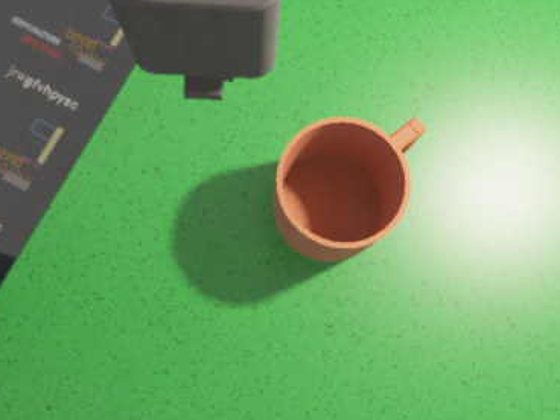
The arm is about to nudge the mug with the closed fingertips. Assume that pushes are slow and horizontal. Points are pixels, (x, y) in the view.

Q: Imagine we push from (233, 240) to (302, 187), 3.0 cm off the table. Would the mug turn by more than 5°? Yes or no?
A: Yes
